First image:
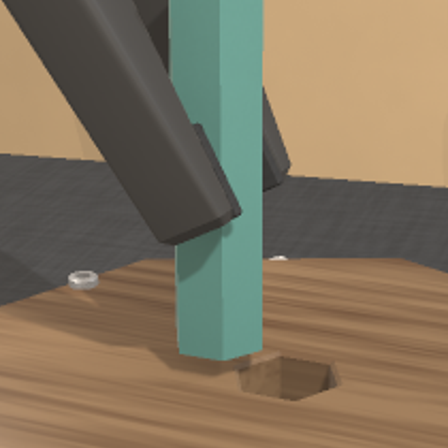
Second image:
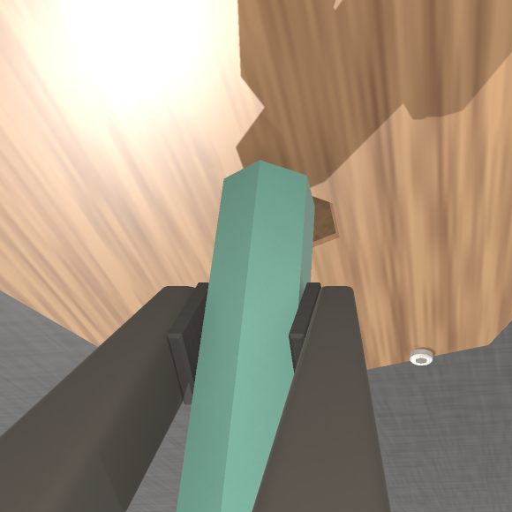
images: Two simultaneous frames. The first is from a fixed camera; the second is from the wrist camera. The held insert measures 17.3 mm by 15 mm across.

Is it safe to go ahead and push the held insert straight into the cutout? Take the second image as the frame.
No. Swing the held insert's tail end 2.3° to the left, pivoting on its tip. Shift the held insert 4.4 mm to the right and 12.6 mm away from the viewer. Then guide it straight in.
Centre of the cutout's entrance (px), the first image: [287, 375]
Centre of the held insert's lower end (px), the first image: [218, 343]
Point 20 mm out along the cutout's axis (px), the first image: [286, 272]
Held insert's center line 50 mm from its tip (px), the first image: [215, 66]
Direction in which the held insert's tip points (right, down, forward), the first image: [0.00, 0.90, 0.43]
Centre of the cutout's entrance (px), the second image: [290, 220]
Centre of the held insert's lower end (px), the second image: [270, 193]
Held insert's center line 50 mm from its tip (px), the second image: [246, 445]
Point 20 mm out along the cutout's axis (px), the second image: [279, 302]
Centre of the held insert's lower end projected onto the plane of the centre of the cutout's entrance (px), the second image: [273, 175]
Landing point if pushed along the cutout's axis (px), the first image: [219, 364]
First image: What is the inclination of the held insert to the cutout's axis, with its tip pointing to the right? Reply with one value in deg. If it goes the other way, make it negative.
-0.9
